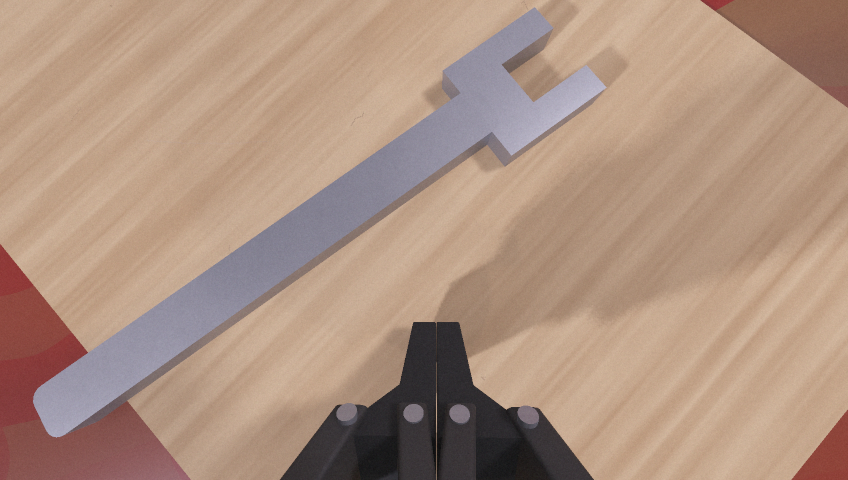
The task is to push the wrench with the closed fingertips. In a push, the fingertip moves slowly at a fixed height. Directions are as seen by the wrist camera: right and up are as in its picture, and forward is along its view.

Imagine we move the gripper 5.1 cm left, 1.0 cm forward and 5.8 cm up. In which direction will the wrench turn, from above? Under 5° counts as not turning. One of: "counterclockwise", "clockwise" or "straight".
clockwise
